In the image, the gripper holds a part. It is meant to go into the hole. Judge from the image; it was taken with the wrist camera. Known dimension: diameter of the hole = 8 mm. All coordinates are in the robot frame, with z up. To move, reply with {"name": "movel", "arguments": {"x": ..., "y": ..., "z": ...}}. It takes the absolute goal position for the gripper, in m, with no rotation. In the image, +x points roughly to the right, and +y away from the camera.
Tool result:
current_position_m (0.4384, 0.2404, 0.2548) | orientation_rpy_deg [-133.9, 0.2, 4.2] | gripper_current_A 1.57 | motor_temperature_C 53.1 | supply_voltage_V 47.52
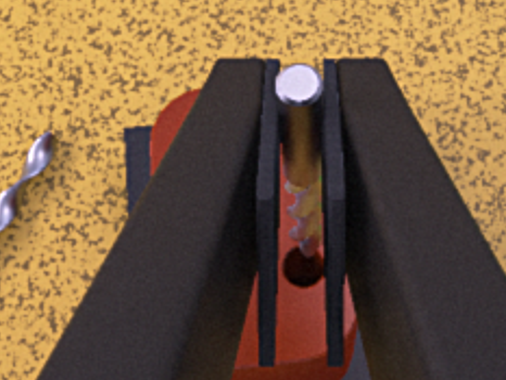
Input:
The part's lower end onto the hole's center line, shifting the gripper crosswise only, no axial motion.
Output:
{"name": "movel", "arguments": {"x": 0.4383, "y": 0.2369, "z": 0.2548}}
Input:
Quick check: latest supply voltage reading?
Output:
47.52 V
